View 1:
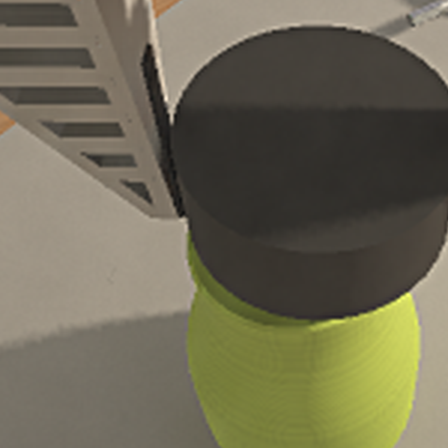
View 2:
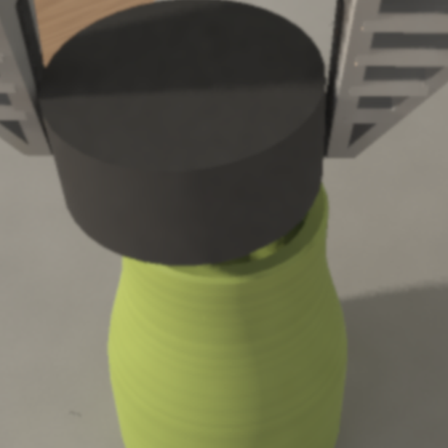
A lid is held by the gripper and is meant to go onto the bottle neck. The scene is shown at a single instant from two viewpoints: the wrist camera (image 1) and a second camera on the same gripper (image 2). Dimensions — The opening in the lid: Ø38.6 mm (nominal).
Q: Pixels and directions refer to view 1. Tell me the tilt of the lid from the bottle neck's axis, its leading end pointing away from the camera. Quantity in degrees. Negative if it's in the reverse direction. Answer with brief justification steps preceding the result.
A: Leading end at (319, 206)
10 mm back along its center line: (319, 169)
If it were straight, that would be at (317, 170)
The difference has a component of 0.8 px further from the camera
At about 5.13 px/mm, that's 0.8 / 5.13 = 0.2 mm
Its back end leans asin(0.2 / 10) = 1° that way, so its leading end points nearer to the camera
So: -1

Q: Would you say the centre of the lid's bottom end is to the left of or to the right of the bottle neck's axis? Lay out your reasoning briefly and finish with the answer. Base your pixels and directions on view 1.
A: Leading end at (319, 206), bottle neck at (293, 235)
Gap along the axis ≈ 7.9 mm
Pushed straight on, it lands at (321, 232)
Its miss has a component of 27.6 px to the right
Scale that way ≈ 5.78 px/mm
Offset = 27.6 / 5.78 = 4.8 mm
So: Right

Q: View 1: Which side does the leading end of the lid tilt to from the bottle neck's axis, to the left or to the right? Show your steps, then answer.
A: Leading end at (319, 206)
10 mm back along its center line: (319, 169)
If it were straight, that would be at (317, 170)
The difference has a component of 2.1 px to the right
At about 6.4 px/mm, that's 2.1 / 6.4 = 0.3 mm
Its back end leans asin(0.3 / 10) = 2° that way, so its leading end points to the left
So: Left
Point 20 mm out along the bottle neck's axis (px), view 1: (286, 165)
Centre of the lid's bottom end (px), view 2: (192, 169)
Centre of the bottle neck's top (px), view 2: (222, 200)
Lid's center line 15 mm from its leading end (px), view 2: (185, 98)
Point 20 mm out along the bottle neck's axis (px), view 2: (219, 109)
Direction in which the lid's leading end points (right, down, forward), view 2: [0.04, 0.72, 0.70]
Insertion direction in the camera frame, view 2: [0.01, 0.73, 0.68]
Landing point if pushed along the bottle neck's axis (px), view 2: (195, 203)

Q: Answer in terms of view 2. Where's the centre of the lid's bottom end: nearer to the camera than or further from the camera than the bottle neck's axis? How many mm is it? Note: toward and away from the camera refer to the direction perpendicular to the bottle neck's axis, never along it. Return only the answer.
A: Nearer, 0.4 mm

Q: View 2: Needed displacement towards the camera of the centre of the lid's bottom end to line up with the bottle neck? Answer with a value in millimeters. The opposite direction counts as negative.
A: -0.4
